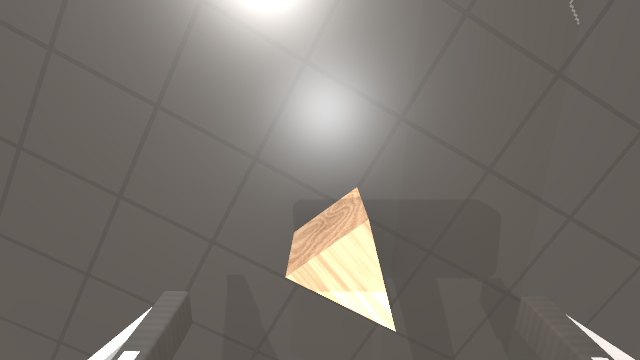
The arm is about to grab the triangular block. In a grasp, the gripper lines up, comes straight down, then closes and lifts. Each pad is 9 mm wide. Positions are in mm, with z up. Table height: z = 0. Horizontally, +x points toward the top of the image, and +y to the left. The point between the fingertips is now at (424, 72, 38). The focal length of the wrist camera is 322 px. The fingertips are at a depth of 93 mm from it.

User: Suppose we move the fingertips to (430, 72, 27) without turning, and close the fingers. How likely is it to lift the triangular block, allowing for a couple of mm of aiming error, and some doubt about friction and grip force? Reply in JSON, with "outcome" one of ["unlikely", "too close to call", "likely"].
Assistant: {"outcome": "likely"}

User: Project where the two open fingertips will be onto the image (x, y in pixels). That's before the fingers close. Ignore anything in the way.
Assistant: (201, 268) and (499, 272)

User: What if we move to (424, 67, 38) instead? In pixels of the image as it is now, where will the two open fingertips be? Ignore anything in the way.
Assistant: (208, 307) and (534, 312)

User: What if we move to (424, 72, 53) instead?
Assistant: (167, 347) and (553, 352)

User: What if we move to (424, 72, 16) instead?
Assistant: (215, 267) and (480, 270)

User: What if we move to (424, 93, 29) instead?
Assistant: (137, 288) and (433, 292)
